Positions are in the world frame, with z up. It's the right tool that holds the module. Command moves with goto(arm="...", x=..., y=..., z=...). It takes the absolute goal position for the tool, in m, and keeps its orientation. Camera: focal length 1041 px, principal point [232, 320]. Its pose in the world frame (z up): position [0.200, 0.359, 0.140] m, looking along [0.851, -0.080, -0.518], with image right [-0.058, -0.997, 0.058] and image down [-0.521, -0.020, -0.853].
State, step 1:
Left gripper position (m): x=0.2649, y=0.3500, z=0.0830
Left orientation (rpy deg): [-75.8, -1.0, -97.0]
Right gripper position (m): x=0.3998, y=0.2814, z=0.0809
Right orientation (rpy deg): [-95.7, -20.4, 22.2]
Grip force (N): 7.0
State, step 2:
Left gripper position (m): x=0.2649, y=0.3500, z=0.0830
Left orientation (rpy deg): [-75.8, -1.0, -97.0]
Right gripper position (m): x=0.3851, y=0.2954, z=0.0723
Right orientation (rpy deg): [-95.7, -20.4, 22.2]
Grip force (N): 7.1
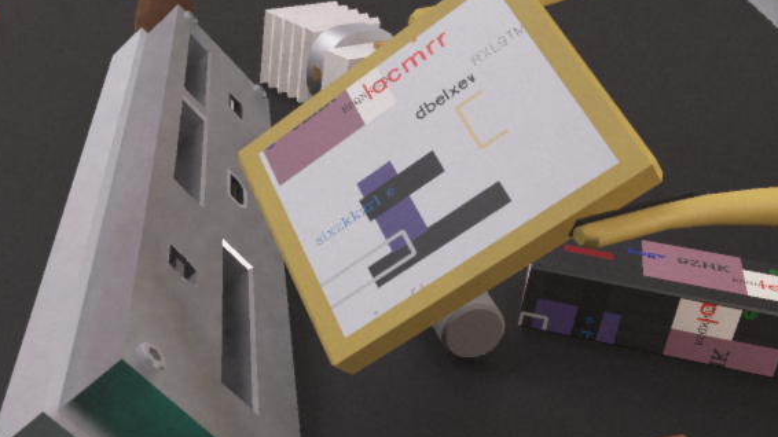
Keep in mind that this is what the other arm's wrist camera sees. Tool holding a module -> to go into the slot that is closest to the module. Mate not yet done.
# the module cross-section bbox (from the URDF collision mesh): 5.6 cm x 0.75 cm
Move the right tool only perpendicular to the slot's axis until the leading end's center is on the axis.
goto(arm="right", x=0.3851, y=0.2930, z=0.0700)
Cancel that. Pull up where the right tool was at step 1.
x=0.3998, y=0.2814, z=0.0809
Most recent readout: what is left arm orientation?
[-75.8, -1.0, -97.0]
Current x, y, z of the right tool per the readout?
x=0.3851, y=0.2954, z=0.0723
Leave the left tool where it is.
goto(arm="left", x=0.2649, y=0.3500, z=0.0830)
